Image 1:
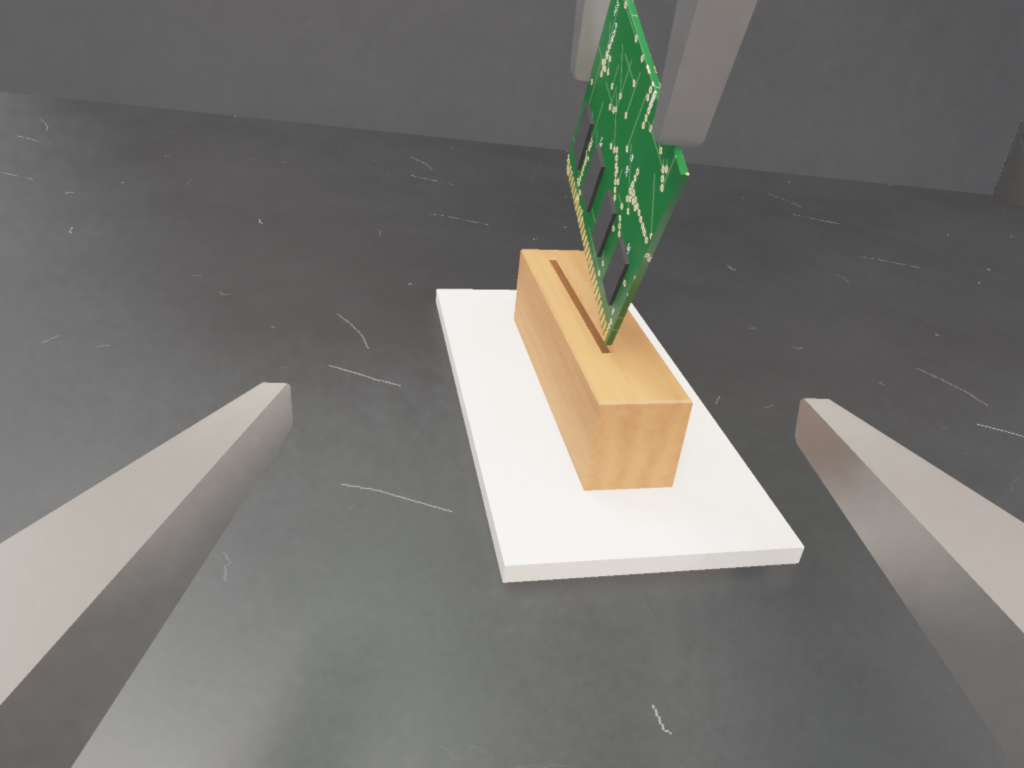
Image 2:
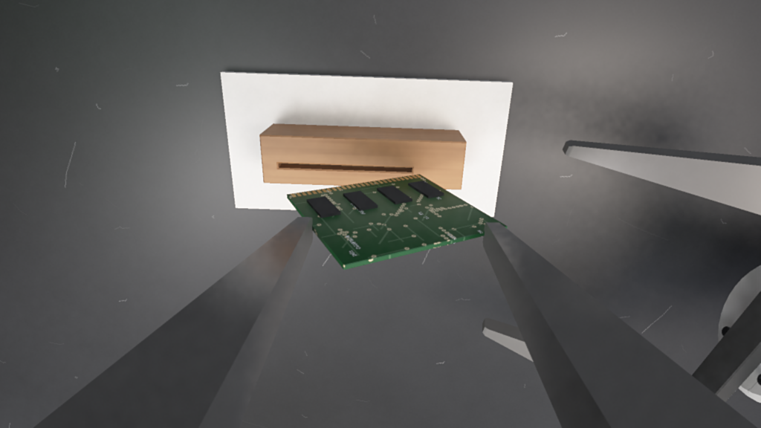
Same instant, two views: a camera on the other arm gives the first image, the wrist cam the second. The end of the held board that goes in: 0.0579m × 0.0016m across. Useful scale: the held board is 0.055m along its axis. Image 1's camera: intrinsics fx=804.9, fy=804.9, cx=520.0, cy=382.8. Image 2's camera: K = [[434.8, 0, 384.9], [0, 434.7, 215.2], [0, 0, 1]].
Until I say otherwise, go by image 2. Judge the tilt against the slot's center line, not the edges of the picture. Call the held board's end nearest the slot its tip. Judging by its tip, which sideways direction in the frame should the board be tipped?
Right
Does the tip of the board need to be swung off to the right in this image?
Yes.
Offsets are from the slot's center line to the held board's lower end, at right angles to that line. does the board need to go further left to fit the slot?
yes
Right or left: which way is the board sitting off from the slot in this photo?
right
